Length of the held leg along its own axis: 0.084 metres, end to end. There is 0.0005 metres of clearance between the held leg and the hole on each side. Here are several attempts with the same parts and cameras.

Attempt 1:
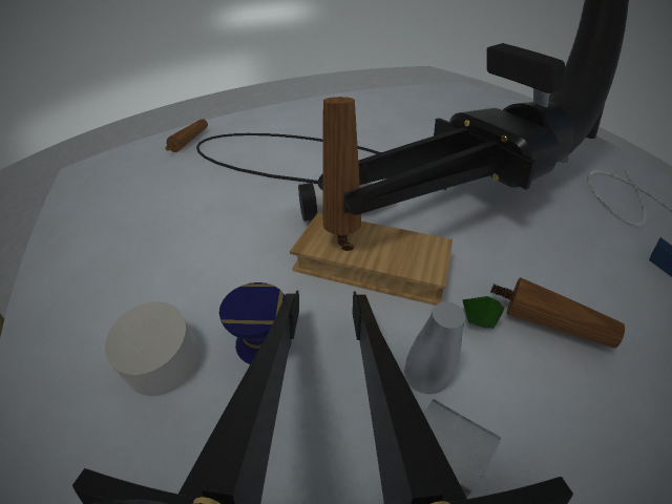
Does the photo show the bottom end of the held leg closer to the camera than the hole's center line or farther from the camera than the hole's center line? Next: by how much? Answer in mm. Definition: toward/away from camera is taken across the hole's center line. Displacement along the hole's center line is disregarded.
3.2 mm farther
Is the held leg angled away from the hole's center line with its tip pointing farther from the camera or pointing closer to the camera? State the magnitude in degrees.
2° closer
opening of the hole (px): (347, 246)
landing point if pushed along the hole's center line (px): (342, 243)

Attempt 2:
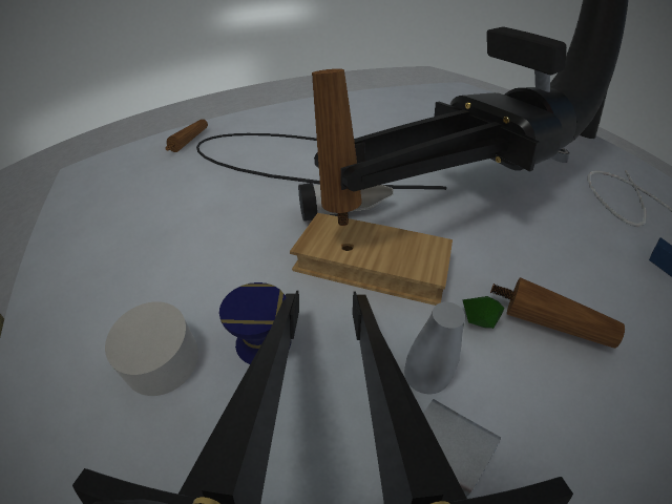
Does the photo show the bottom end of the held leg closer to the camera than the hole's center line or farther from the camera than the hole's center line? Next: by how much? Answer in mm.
2.5 mm farther
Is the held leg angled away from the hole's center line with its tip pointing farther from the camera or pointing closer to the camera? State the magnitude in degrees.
2° closer
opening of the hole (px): (347, 246)
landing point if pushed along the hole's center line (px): (343, 243)

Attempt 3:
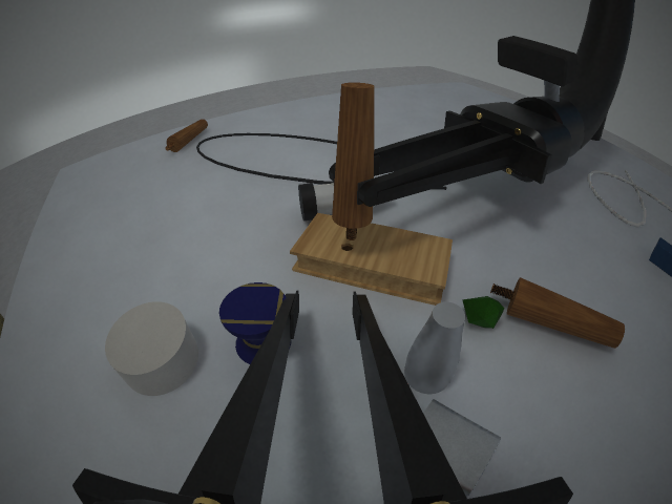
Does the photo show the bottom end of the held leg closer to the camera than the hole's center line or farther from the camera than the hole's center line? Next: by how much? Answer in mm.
2.9 mm closer
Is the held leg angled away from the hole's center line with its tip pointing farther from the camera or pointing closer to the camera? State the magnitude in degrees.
2° closer
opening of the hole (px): (347, 246)
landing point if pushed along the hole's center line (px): (351, 249)

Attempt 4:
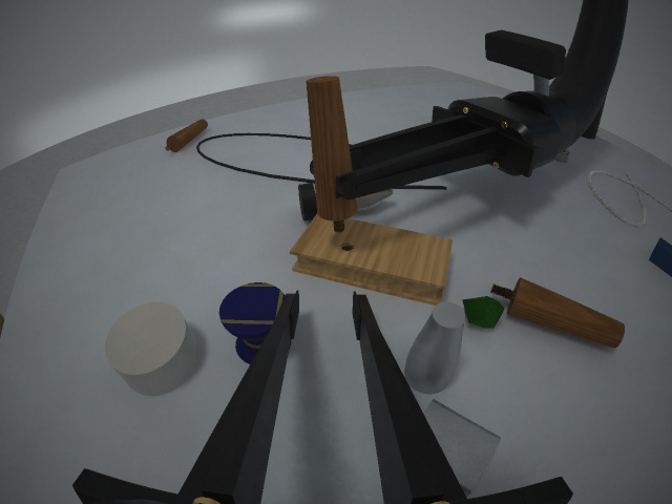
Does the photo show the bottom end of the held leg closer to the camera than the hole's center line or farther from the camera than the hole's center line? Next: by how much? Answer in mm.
0.4 mm farther
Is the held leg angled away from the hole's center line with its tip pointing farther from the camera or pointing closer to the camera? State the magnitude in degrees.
0°
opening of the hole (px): (347, 246)
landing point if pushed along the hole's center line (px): (339, 246)
